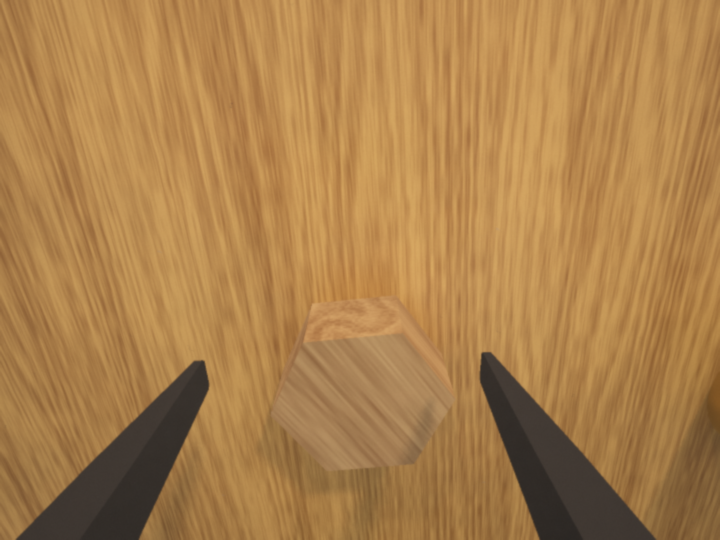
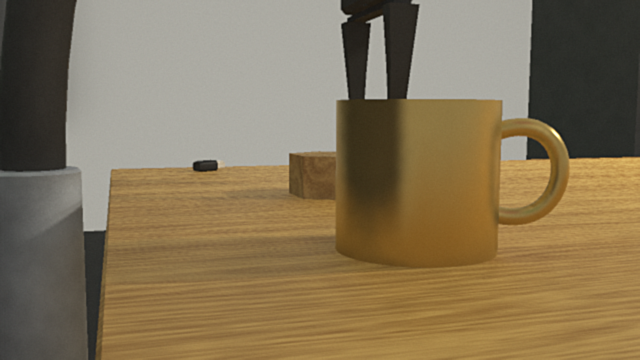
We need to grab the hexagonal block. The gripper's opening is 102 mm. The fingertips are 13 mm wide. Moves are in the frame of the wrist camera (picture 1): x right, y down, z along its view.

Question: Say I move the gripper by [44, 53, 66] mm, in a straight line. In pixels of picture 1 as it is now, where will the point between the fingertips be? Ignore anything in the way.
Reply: [430, 441]

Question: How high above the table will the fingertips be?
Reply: 25 mm

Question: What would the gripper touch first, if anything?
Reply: The hexagonal block

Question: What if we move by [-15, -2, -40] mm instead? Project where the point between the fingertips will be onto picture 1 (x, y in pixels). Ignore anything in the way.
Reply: [284, 396]

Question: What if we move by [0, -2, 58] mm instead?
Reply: [347, 338]

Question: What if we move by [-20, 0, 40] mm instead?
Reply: [303, 349]

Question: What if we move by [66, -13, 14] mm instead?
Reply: [507, 327]

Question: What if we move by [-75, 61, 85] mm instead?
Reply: [217, 440]

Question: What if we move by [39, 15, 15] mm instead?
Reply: [440, 396]

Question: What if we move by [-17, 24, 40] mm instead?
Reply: [309, 399]

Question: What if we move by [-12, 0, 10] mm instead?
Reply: [312, 362]
